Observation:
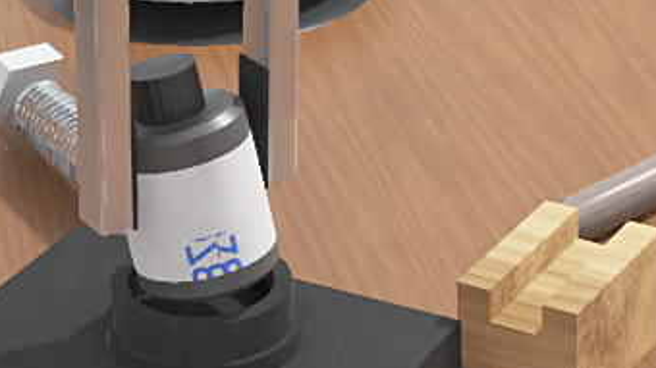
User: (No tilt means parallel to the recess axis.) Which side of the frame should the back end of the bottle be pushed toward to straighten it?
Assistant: Right
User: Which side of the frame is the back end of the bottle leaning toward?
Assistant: Left
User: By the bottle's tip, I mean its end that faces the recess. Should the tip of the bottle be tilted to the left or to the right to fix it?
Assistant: The tip should be tilted to the left.
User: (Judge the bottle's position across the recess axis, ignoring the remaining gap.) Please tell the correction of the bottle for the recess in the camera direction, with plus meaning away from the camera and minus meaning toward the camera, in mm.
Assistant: +3 mm
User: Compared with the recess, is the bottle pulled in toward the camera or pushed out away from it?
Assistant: Pulled in
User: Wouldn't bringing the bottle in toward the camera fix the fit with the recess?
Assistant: No
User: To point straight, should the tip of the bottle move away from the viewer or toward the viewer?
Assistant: away
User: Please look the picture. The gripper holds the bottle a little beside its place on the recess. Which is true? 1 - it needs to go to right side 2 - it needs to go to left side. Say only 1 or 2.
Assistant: 2
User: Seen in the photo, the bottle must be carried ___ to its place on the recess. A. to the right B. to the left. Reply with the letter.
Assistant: B
